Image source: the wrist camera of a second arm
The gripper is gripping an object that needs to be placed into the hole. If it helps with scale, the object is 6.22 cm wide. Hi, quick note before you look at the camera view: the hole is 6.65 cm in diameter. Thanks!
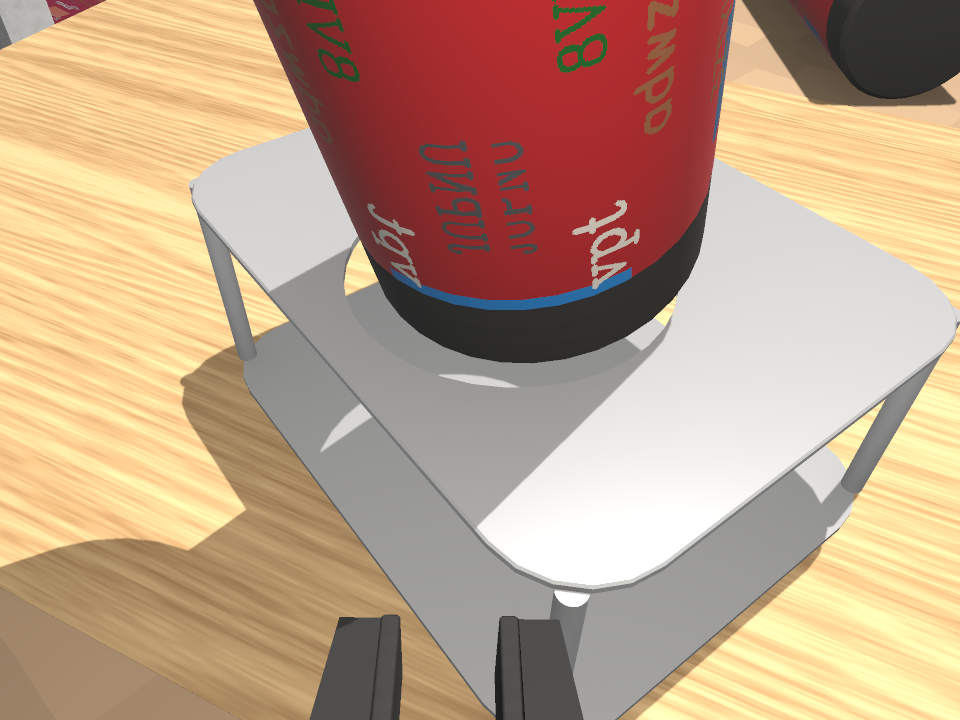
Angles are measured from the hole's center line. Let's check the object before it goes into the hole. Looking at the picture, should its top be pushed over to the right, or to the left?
Right

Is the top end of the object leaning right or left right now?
Left

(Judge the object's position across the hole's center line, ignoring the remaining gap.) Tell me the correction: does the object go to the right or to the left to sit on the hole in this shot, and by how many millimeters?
To the left, 4.1 millimeters

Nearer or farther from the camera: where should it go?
farther

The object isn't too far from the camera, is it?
No, it isn't.

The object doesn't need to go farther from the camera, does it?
Yes, it does.

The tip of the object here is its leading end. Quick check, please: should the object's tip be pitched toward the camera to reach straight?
Yes
